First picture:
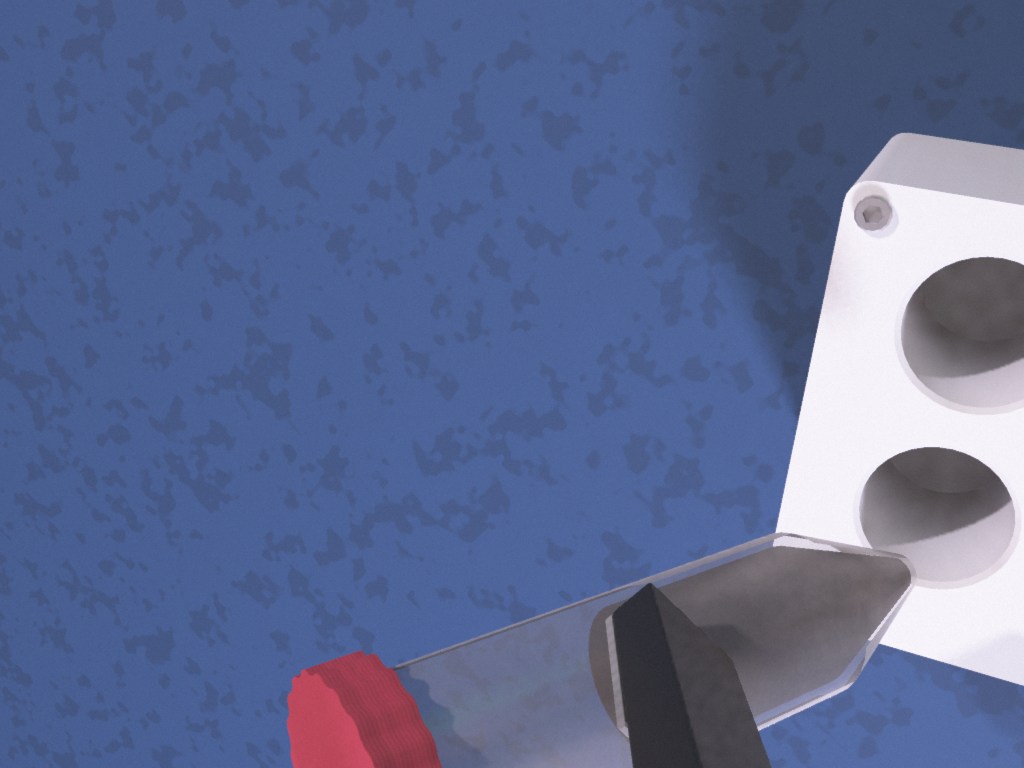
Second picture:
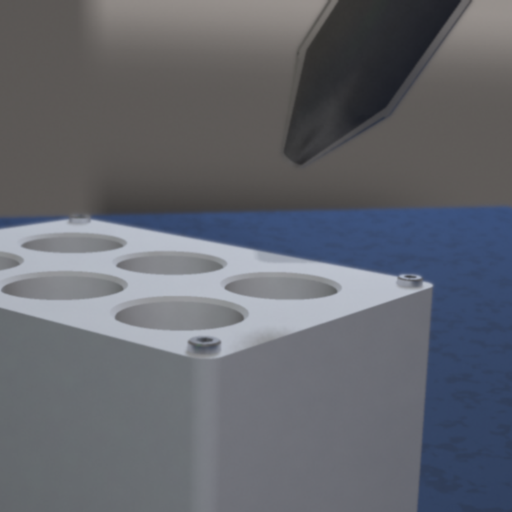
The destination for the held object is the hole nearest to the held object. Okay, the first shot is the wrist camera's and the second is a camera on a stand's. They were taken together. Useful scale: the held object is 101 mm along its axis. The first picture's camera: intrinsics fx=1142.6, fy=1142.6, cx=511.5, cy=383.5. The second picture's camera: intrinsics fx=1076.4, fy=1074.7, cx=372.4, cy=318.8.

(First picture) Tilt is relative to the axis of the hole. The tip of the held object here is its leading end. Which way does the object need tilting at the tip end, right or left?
Left
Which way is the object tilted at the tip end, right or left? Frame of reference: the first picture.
Right
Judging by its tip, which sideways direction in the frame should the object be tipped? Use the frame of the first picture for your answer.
Left
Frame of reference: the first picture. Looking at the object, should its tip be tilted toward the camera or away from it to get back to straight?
away
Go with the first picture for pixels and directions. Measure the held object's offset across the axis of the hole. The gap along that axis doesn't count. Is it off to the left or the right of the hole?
left
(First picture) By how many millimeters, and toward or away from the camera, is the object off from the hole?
3.4 mm toward the camera.
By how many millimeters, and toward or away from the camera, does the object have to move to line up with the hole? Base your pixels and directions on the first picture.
3.4 mm away from the camera.
